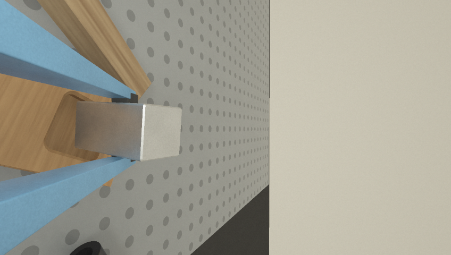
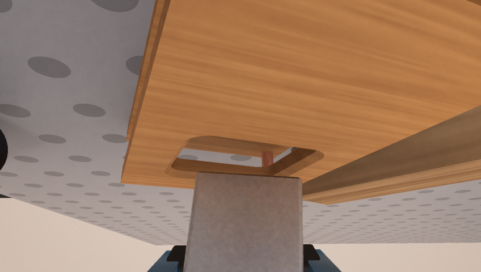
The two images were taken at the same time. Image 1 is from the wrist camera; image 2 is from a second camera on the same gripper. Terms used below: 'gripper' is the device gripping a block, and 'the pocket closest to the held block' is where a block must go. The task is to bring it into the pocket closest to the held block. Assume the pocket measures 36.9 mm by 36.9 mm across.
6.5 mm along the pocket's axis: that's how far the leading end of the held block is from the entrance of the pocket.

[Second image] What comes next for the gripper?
Swing the block's tail end 4 deg right and 5 deg away from the camera, pivoting on its tip. Twist it 22 deg clockwise, as seen from its tail end. Move the block 3 mm left and 5 mm toward the camera. Then push it straight in.
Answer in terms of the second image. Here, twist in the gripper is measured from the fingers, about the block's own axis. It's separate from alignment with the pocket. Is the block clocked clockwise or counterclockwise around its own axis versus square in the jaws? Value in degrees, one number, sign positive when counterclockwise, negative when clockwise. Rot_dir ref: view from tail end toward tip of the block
0
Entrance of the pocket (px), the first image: (84, 128)
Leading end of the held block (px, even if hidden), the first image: (97, 124)
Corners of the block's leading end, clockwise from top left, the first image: (77, 102), (117, 105), (115, 144), (75, 146)
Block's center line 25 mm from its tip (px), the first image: (122, 127)
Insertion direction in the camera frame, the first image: [-0.91, 0.00, 0.41]
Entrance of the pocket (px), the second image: (239, 165)
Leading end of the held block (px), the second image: (248, 189)
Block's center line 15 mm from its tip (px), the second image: (245, 238)
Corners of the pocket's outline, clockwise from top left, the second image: (196, 136), (324, 153), (266, 184), (167, 175)
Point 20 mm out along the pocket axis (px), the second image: (239, 232)
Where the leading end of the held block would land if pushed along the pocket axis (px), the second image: (248, 169)
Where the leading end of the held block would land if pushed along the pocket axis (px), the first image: (91, 124)
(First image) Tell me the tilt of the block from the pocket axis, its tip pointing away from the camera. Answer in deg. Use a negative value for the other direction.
5
